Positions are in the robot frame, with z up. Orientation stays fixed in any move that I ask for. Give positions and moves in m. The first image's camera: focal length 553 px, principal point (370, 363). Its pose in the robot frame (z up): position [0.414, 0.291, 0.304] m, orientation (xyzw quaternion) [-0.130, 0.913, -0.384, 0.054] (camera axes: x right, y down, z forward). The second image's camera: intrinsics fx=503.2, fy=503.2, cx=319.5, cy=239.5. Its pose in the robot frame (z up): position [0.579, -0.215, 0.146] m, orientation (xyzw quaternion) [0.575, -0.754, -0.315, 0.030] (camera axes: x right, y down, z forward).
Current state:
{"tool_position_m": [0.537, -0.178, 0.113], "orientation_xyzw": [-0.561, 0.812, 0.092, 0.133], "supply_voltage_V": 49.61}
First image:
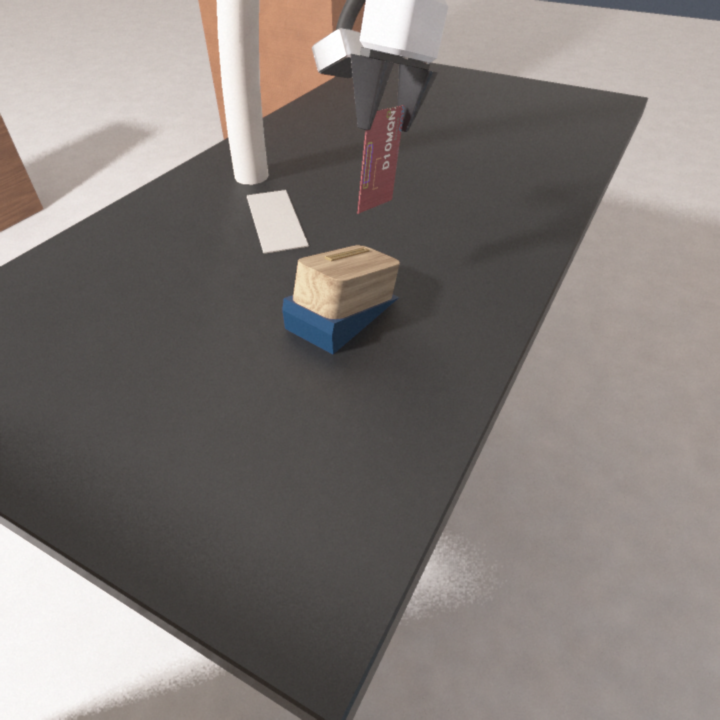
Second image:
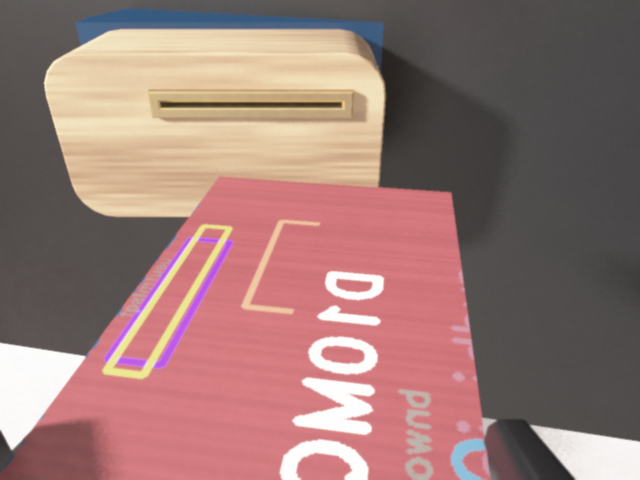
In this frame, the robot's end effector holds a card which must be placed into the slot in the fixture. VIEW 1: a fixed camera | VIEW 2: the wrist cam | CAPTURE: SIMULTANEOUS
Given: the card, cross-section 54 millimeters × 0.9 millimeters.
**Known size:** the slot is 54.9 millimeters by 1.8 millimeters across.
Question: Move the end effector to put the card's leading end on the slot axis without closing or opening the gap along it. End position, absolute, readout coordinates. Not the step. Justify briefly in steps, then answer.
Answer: Now at [0.537, -0.178, 0.113]
Move by [0.013, 0.019, 0.007]
x: 0.537 + 0.013 = 0.550
y: -0.178 + 0.019 = -0.159
z: 0.113 + 0.007 = 0.120
Answer: [0.550, -0.159, 0.120]
